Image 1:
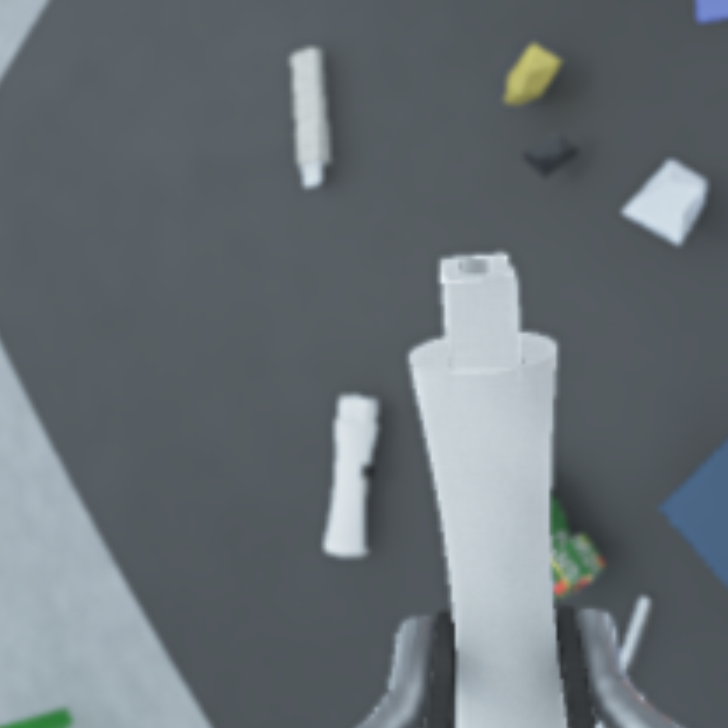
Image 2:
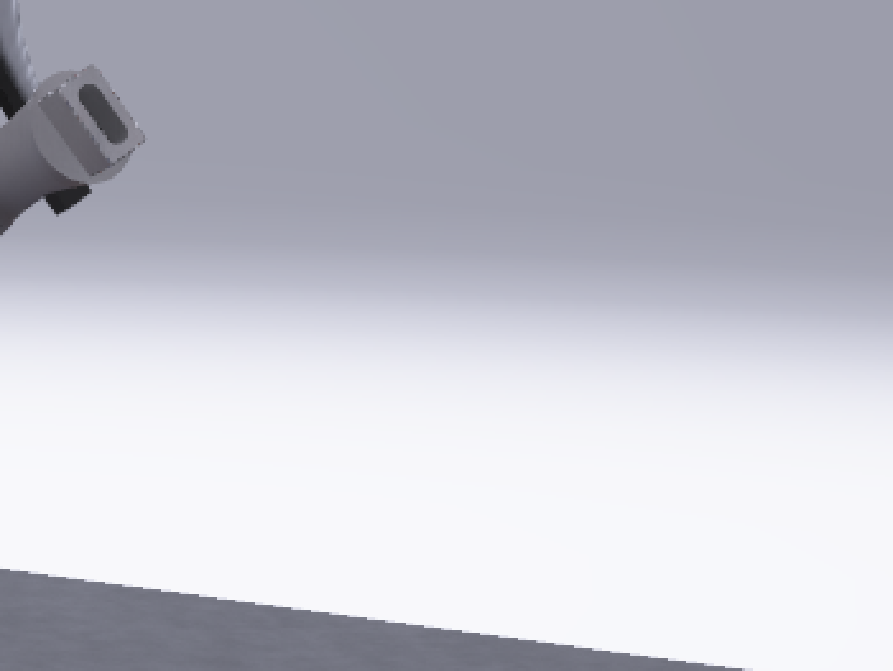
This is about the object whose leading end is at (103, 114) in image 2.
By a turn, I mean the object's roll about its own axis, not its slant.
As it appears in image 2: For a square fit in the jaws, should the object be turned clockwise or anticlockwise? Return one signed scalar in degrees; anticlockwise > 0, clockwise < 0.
-4
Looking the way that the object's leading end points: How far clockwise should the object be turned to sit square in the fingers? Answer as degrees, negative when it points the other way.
-4
